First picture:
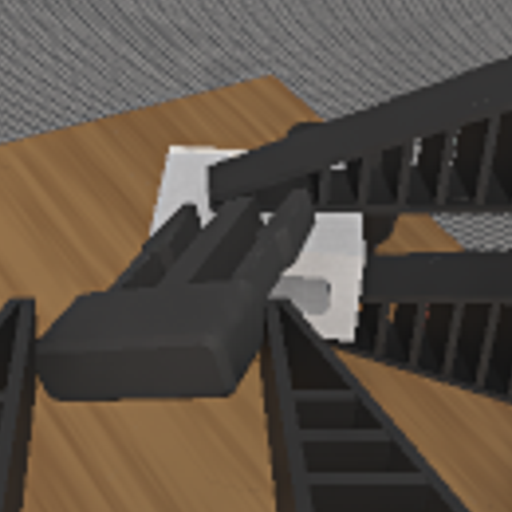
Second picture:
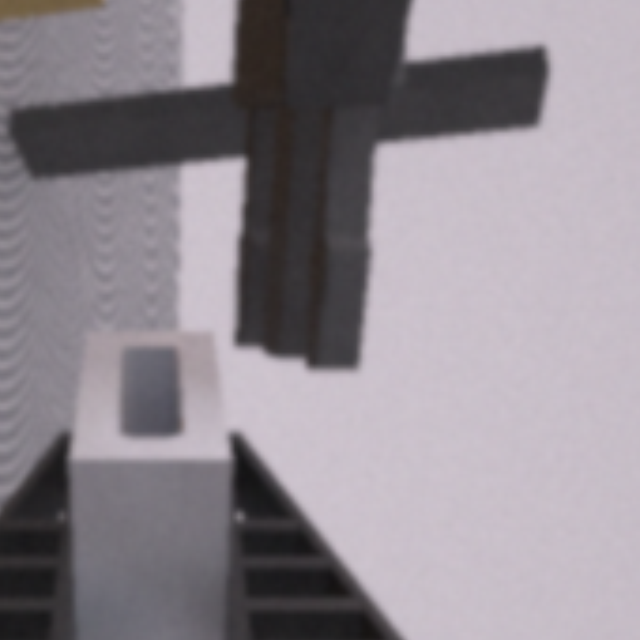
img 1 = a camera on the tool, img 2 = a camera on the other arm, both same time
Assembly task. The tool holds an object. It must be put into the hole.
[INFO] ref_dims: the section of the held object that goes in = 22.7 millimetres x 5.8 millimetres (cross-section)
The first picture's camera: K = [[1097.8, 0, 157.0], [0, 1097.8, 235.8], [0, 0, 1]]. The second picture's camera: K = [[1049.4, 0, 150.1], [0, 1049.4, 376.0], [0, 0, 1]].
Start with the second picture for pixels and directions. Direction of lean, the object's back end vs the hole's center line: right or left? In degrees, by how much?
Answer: Right, 1 deg

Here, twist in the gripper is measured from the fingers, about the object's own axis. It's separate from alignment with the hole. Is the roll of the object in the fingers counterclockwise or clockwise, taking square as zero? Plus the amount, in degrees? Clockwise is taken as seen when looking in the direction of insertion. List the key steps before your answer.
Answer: Across its leading end, its midline runs from (270, 357) to (314, 357)
Square in the fingers, that would run from (267, 356) to (316, 358)
So it's rolled about 19° counterclockwise
Final answer: Counterclockwise, 19 deg

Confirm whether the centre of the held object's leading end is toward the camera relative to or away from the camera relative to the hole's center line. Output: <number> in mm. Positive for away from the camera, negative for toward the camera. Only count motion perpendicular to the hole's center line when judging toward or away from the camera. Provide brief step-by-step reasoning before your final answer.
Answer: The second picture: leading end at (292, 357), hole at (150, 387)
The first picture: leading end at (247, 213), hole at (252, 291)
Let g be the gap along the axis, d the offset away from the second picture's camera, and s the offset to the right in the second picture
s ≈ 16.3 mm
In the second picture it looks 3.5 mm out along the axis: 0.9 g + 0.44 d - 0.03 s = 3.5
In the first picture it looks -1.6 mm across the axis (right is positive): -1.0 d + 0.06 s = -1.6
Solving: g = 3.2 mm, d = 2.6 mm
Final answer: 2.6

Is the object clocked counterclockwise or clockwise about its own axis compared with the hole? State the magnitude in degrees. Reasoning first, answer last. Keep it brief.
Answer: Across its leading end, its midline runs from (270, 357) to (314, 357)
Matched to the hole, that would run from (267, 356) to (317, 358)
So it's rolled about 20° counterclockwise
Final answer: Counterclockwise, 20 deg

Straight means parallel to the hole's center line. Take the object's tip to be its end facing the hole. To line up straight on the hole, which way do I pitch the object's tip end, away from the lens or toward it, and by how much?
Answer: Away from the lens, 17°

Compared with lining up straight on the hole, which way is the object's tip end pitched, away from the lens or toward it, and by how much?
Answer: Toward the lens, 17°

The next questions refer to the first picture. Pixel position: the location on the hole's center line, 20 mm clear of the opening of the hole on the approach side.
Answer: (246, 372)

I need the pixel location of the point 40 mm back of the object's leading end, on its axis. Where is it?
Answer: (135, 360)

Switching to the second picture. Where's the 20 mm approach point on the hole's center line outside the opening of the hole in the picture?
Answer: (150, 221)

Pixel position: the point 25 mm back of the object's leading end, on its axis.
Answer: (306, 138)

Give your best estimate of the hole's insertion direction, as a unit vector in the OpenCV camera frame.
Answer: [0.00, 0.90, 0.43]

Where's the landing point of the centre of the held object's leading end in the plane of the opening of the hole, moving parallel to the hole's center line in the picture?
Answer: (290, 382)

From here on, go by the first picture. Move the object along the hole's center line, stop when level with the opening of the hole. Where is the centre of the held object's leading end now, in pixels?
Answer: (248, 202)
